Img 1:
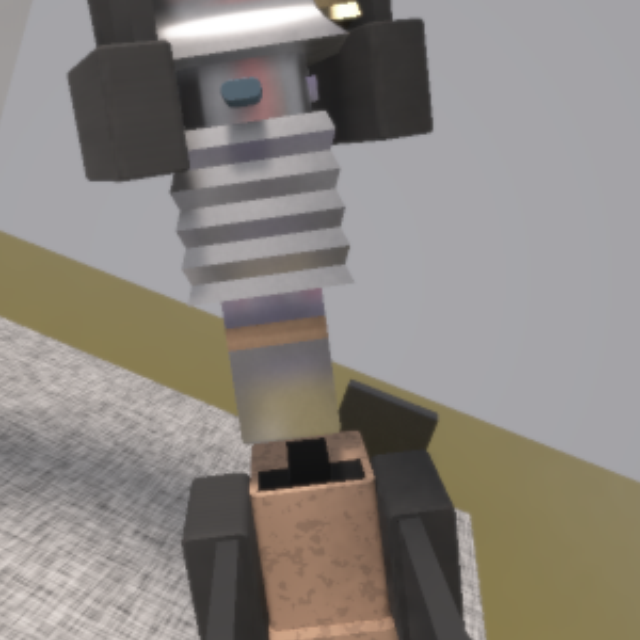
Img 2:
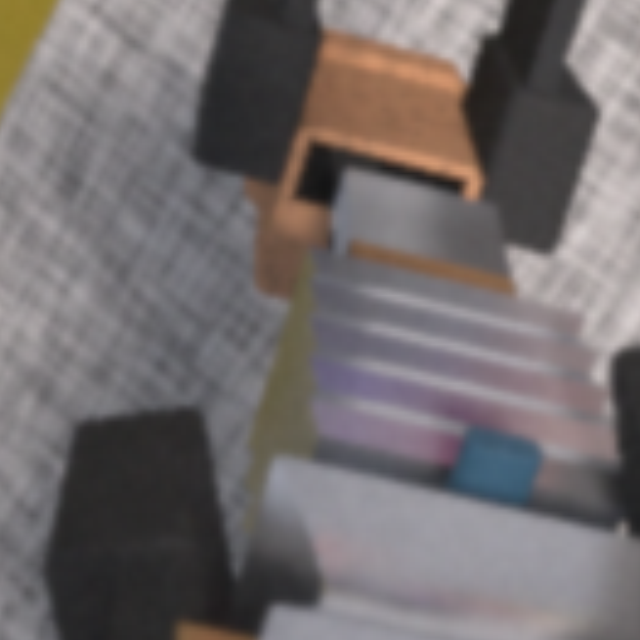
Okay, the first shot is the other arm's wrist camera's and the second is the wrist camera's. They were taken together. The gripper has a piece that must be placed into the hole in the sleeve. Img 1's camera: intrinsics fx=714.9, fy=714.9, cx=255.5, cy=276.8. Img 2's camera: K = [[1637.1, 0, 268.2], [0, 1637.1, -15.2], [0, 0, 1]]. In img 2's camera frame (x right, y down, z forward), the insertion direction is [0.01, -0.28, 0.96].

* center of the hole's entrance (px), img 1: [308, 461]
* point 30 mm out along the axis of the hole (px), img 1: [285, 294]
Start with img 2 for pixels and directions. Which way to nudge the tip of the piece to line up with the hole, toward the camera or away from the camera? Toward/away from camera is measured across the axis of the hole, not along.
away
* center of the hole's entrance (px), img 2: [366, 232]
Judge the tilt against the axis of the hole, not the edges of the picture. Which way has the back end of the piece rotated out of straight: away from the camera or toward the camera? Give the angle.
Away from the camera, 4°
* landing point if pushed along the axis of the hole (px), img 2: [393, 214]
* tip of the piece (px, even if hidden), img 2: [399, 248]
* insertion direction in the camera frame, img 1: [0.14, 0.97, 0.19]
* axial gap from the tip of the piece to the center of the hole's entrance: 8.5 mm
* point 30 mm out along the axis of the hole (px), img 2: [383, 373]
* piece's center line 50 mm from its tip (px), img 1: [247, 123]
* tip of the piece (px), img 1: [290, 423]
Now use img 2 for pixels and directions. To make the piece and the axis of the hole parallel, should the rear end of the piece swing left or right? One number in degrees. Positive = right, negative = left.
1
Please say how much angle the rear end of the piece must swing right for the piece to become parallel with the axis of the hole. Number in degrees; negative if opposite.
1
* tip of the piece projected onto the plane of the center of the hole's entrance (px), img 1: [296, 470]
